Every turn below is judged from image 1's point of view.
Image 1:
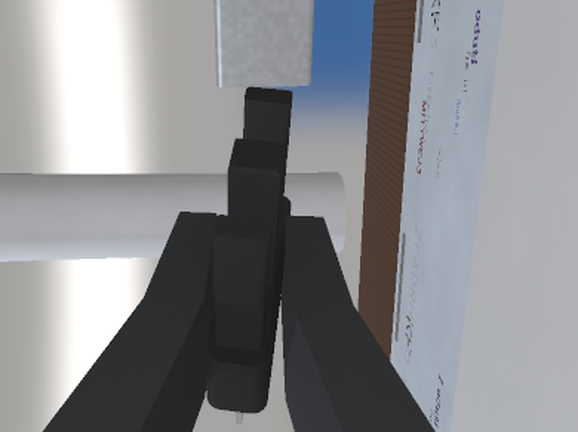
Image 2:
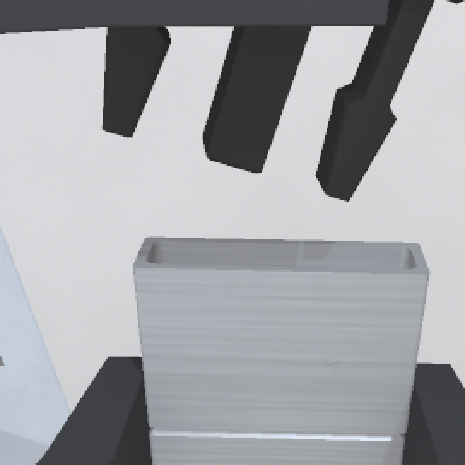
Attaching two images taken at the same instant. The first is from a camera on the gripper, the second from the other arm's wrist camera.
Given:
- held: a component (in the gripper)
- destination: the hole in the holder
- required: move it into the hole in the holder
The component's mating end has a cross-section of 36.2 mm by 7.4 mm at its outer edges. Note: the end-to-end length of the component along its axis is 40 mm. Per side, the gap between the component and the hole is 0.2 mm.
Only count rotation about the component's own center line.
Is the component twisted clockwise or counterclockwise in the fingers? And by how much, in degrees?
6° clockwise
